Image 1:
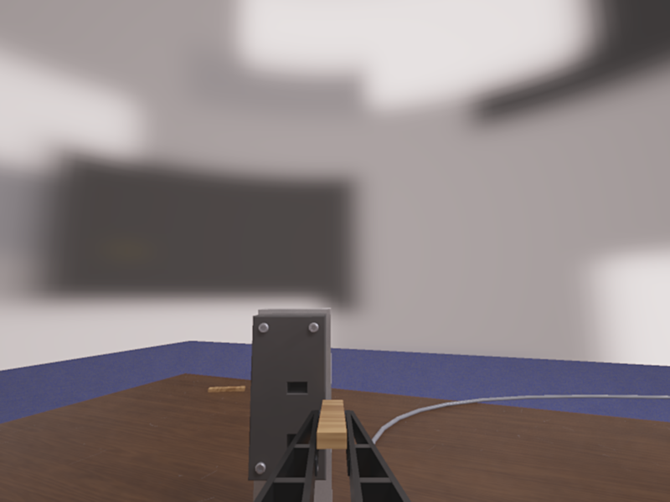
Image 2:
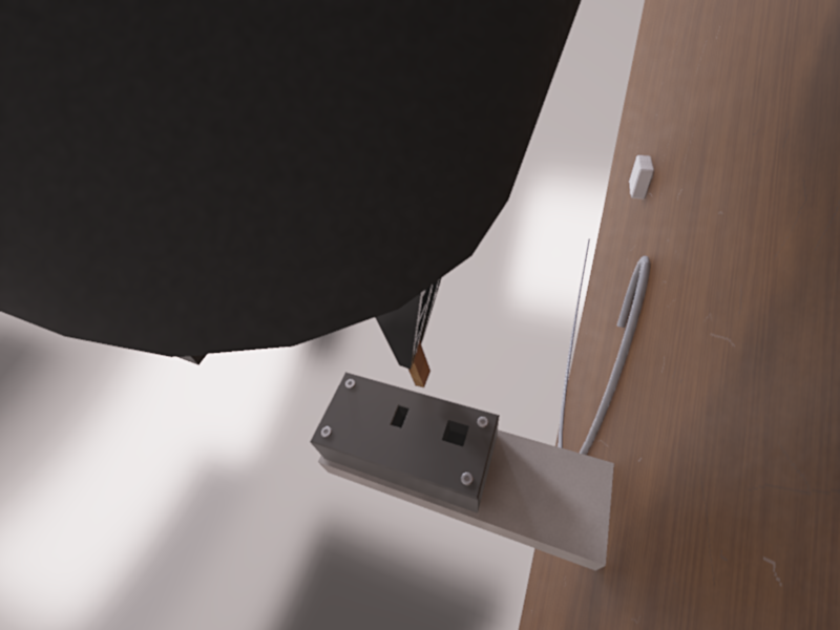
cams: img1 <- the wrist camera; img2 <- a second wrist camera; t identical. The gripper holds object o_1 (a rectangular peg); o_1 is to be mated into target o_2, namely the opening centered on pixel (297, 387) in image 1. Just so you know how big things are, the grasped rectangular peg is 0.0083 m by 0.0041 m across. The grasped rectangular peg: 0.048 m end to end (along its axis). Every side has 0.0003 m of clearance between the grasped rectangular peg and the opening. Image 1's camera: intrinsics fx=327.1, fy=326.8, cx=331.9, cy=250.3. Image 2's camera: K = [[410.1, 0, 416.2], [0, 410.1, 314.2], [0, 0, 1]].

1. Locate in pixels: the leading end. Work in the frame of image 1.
(332, 405)
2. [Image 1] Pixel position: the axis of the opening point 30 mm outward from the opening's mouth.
(288, 410)
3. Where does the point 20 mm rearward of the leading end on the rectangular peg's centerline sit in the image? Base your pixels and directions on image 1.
(332, 416)
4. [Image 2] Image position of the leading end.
(423, 378)
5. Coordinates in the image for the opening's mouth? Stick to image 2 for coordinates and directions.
(400, 416)
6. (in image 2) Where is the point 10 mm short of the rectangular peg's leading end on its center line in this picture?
(418, 365)
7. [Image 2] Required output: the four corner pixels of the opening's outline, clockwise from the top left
(398, 405), (409, 408), (401, 428), (390, 424)
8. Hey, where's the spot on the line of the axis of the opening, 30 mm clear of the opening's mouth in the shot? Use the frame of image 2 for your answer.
(387, 381)
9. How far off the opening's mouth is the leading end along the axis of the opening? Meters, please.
0.007 m
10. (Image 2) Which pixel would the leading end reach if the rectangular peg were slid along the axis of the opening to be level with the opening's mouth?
(424, 386)
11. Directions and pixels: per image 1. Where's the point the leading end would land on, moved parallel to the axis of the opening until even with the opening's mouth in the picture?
(332, 400)
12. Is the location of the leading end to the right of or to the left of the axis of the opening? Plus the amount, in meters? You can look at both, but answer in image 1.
0.017 m right
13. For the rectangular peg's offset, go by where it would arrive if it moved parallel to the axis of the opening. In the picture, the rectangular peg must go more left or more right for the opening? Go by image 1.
More left
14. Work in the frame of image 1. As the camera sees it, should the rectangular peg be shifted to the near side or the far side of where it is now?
the near side
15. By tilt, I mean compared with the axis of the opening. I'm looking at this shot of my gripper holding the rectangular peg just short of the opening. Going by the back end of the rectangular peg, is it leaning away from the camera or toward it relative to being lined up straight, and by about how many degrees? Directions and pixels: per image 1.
Toward the camera, 6°
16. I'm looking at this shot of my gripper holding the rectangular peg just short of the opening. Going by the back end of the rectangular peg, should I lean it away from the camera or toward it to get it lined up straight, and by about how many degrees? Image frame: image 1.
Away from the camera, 6°
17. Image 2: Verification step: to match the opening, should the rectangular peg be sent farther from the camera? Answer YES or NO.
NO
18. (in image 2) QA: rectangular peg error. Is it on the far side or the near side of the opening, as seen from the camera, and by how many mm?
Far side, 10 mm
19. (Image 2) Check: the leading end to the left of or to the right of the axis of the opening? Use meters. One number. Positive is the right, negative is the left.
0.013
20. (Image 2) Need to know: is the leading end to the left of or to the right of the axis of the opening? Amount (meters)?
0.013 m right
